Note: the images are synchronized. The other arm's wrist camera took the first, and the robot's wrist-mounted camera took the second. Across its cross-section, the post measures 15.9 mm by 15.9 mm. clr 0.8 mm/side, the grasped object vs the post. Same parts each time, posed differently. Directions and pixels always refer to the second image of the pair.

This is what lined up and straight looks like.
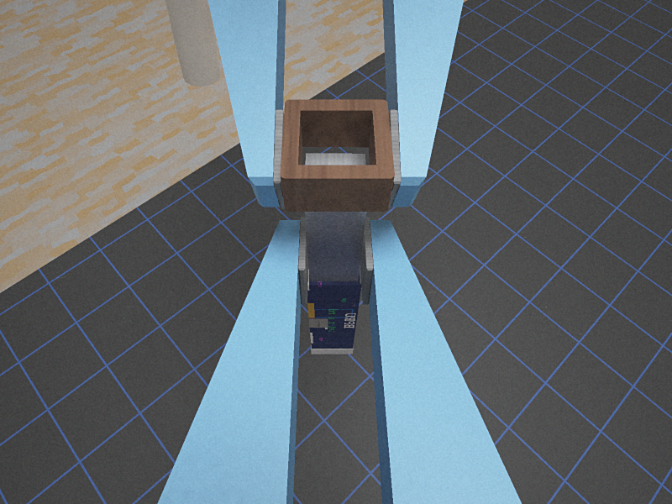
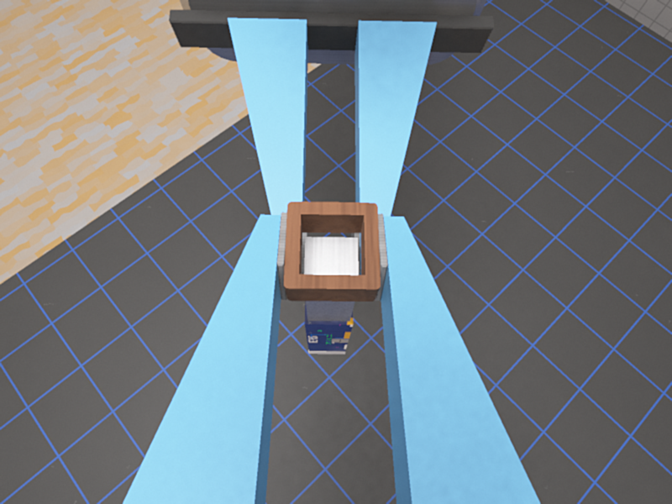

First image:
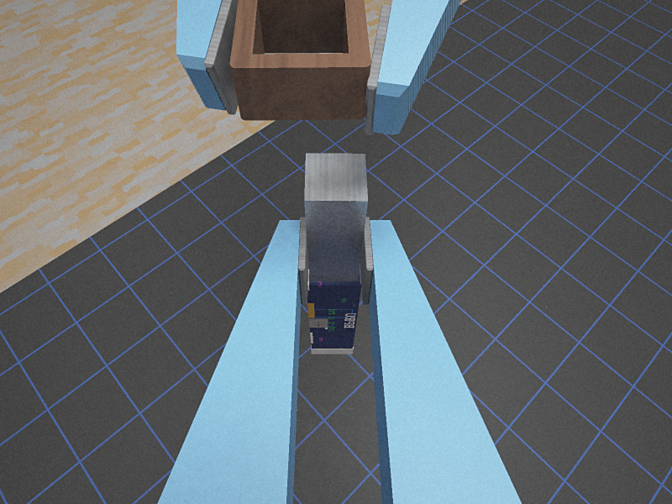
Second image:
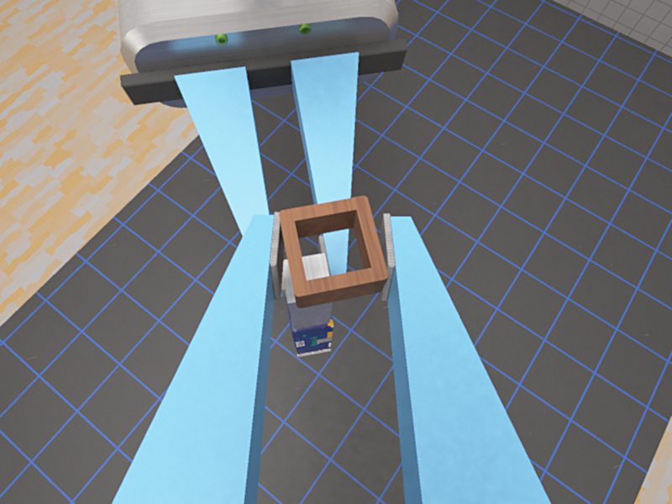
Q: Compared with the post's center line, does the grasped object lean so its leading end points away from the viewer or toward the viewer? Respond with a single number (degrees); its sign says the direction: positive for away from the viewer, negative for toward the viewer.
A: 0
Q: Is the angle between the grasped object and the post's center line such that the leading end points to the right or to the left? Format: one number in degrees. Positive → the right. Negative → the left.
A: 0
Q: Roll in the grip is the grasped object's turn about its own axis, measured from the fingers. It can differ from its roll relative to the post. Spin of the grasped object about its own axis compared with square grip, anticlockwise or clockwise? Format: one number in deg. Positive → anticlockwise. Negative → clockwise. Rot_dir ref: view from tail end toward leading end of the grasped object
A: 12
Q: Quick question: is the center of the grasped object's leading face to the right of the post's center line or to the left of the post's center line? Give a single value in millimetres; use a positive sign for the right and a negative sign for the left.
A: 8.0
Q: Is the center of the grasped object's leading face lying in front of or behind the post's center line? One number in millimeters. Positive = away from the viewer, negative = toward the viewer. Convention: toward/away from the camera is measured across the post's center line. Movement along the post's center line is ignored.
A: -3.1
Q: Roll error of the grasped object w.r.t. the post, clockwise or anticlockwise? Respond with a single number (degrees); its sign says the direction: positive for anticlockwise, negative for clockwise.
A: 1
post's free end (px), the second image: (306, 277)

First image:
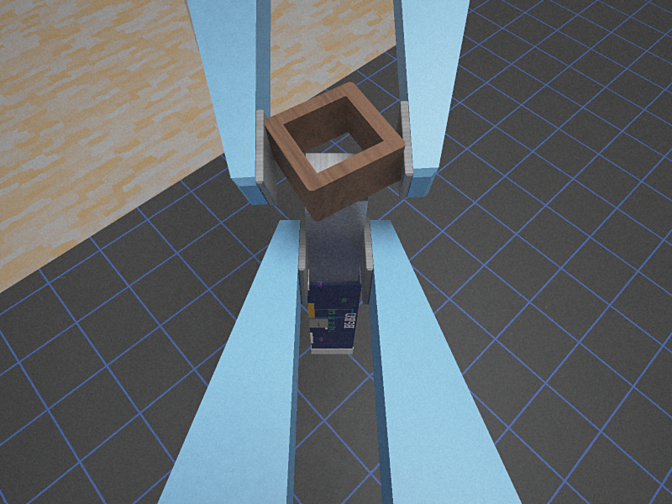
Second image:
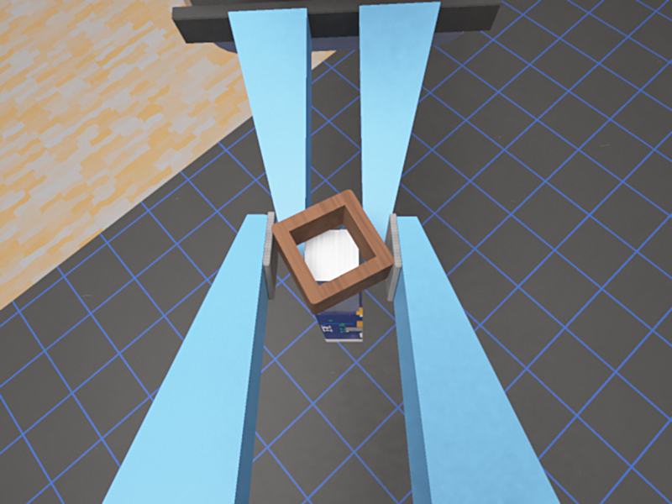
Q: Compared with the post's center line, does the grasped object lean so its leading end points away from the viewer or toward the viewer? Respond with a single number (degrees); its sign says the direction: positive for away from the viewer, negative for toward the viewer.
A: -1
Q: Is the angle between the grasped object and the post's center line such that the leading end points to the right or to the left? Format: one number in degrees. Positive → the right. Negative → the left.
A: -5
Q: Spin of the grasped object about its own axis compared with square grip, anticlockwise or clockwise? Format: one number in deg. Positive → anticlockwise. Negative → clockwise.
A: 29
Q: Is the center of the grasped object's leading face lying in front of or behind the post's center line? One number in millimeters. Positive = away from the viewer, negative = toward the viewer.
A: -2.1
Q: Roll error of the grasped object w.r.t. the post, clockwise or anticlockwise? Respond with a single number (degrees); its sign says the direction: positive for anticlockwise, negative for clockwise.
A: 29
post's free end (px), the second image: (331, 254)

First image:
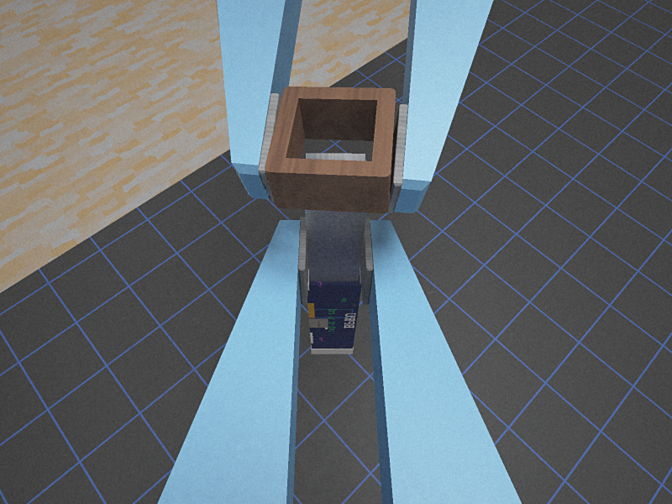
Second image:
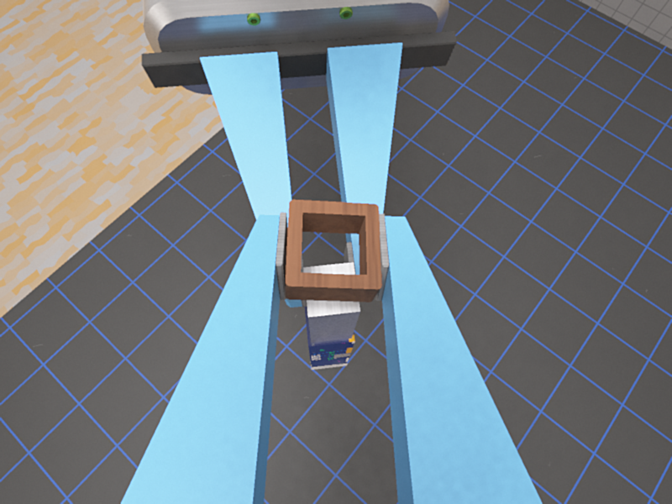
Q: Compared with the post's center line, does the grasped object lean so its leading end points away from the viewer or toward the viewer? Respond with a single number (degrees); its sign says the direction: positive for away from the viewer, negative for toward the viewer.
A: -1
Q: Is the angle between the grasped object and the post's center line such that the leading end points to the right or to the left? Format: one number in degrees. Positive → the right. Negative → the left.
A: -4
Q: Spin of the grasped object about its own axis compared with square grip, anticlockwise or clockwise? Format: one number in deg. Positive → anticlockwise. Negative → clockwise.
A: 0
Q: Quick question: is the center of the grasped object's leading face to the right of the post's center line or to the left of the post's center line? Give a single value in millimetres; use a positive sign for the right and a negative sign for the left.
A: -1.0
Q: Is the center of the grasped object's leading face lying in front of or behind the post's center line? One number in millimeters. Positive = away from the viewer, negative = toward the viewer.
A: 5.8
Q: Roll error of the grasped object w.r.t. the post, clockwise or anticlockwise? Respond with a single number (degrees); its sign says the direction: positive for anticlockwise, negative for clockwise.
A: -7
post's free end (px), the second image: (331, 289)

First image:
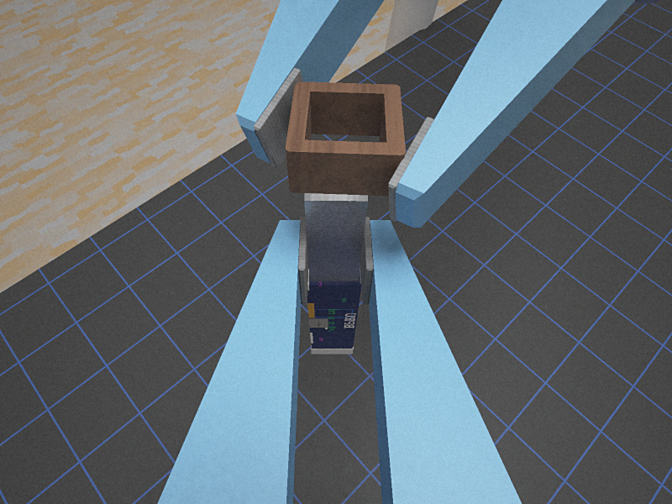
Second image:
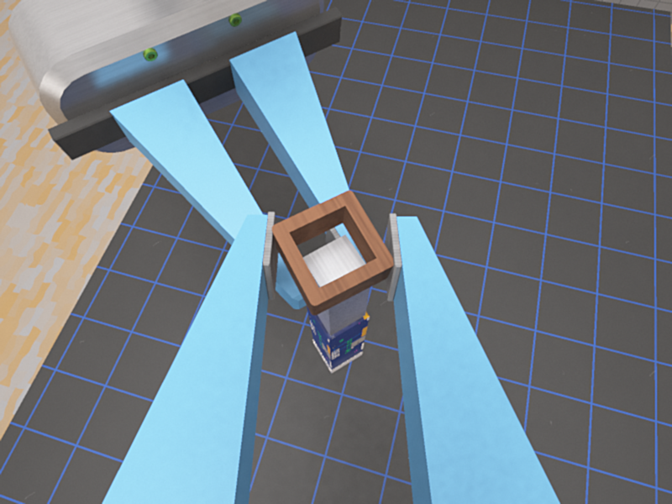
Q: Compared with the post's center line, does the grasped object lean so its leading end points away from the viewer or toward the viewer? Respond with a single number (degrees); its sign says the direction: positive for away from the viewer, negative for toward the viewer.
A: 5
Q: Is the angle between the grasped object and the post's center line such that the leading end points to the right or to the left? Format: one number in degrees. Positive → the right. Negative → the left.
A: -3
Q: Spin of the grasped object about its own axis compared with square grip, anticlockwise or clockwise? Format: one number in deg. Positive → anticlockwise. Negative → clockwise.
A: 29
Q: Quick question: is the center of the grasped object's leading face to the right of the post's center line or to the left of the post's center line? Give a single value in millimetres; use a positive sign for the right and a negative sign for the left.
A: -1.8
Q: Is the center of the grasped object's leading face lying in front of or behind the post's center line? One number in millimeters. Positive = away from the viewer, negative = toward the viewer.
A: -1.0
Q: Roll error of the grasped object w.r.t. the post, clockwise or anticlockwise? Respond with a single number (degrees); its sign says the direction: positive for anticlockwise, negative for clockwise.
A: -3
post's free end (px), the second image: (337, 265)

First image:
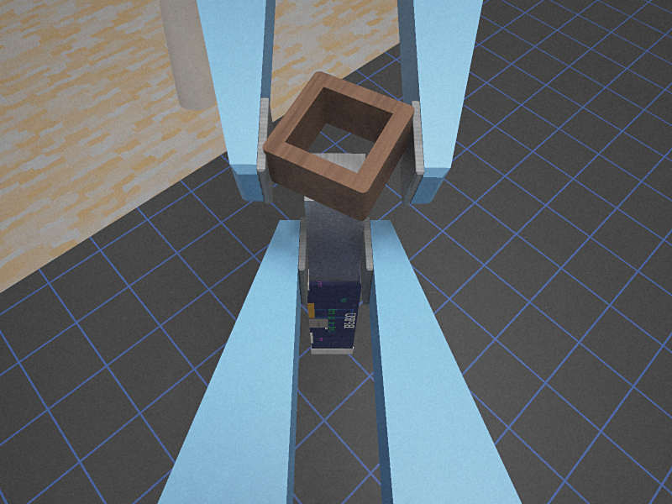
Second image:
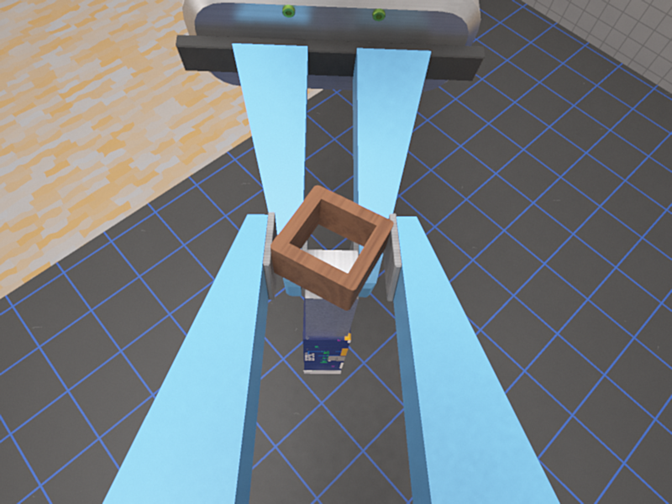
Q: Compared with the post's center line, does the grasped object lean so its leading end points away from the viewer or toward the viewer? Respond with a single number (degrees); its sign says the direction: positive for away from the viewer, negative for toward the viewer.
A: -7
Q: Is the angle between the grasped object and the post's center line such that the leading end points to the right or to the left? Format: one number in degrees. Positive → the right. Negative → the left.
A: -2
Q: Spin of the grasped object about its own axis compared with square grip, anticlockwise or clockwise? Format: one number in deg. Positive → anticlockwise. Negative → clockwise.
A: -28
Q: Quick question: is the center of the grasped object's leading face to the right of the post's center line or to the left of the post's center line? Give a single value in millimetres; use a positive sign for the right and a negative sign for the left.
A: -1.1
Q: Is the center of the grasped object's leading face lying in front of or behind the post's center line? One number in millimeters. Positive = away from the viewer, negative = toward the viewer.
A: 1.7
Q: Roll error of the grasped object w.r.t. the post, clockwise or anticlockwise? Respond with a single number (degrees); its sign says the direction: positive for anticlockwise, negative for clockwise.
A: -29
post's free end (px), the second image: (332, 273)
